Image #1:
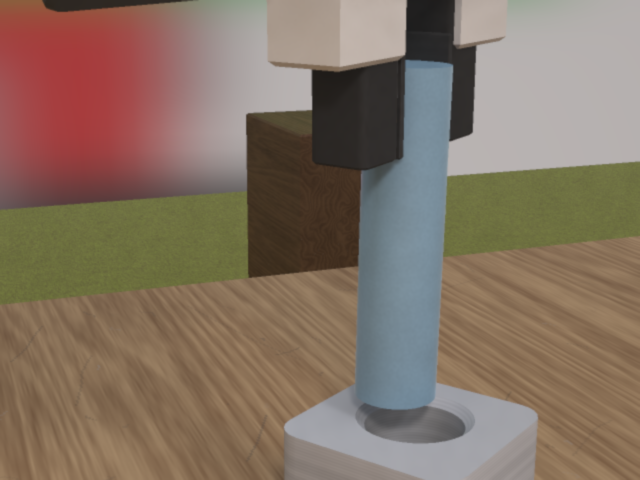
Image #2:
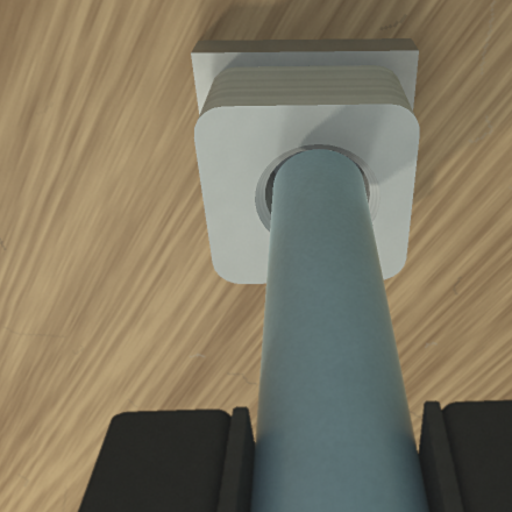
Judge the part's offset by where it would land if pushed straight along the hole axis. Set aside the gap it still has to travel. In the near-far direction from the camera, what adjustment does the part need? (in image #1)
Move it nearer the camera.

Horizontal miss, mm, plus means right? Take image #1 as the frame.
-4.6 mm

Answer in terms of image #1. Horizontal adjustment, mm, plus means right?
4.6 mm
